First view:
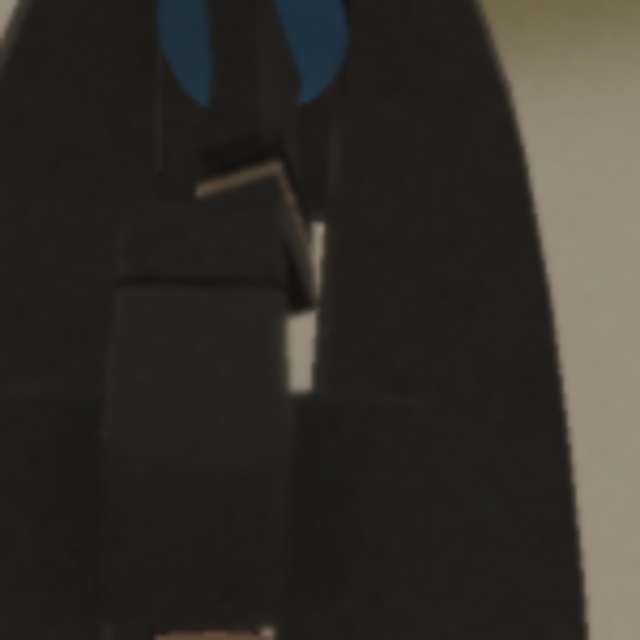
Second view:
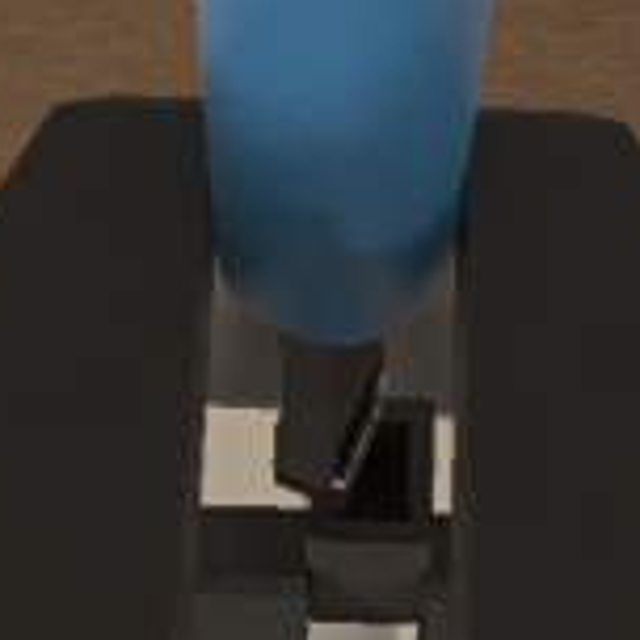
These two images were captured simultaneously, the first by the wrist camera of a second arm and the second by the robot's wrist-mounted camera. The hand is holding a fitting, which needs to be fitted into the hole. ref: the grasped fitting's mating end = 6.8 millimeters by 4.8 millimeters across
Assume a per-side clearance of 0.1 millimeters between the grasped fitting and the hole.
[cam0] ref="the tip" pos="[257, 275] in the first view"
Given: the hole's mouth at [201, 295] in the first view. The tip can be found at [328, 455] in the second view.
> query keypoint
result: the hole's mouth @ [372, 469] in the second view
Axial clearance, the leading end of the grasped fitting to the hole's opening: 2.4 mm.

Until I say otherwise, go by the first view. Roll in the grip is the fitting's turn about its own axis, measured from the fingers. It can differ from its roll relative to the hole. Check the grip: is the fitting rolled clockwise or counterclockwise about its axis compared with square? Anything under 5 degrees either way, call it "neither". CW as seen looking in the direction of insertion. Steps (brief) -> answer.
Across its tip, its midline runs from [216, 288] to [299, 263]
Square in the fingers, that would run from [213, 274] to [301, 276]
So it's rolled about 21° clockwise
=> Clockwise
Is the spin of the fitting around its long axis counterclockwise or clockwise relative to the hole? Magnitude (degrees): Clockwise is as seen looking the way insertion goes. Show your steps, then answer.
Across its tip, its midline runs from [216, 288] to [299, 263]
Matched to the hole, that would run from [213, 274] to [301, 276]
So it's rolled about 21° clockwise
=> 21 degrees clockwise
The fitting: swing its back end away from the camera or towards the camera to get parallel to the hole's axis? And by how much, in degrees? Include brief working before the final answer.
Tip at [257, 275]
30 mm back along its center line: [252, 36]
If it were straight, that would be at [253, 67]
The difference has a component of 31.3 px towards the camera
At about 14.48 px/mm, that's 31.3 / 14.48 = 2.2 mm
Its back end leans asin(2.2 / 30) = 4° that way, so its tip points away from the camera
=> 4 degrees away
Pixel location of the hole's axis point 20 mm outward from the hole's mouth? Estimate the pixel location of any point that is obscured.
[205, 143]
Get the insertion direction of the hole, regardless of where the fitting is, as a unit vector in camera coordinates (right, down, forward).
[-0.02, 0.58, -0.81]
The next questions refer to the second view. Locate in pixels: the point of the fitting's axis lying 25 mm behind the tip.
[334, 286]
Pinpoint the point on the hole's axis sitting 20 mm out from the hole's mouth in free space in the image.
[381, 365]
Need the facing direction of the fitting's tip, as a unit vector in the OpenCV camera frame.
[0.01, 0.44, 0.90]
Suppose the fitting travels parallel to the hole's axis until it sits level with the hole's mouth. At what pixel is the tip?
[327, 467]
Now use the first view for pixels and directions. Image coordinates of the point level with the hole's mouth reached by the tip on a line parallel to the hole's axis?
[257, 296]
